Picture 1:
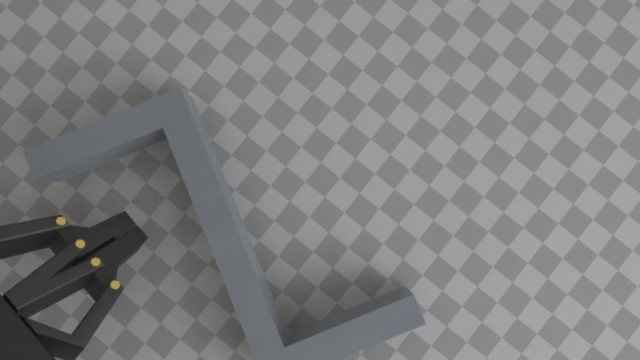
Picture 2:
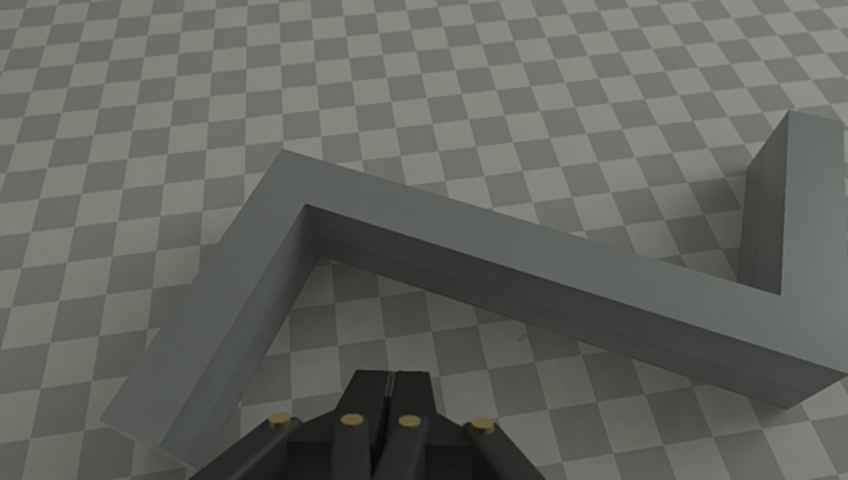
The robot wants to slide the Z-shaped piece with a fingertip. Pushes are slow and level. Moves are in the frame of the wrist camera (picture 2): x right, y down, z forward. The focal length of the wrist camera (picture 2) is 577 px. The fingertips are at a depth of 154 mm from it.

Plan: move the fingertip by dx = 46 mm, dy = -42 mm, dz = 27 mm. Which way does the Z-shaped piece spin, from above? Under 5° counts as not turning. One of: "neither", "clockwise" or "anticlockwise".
neither
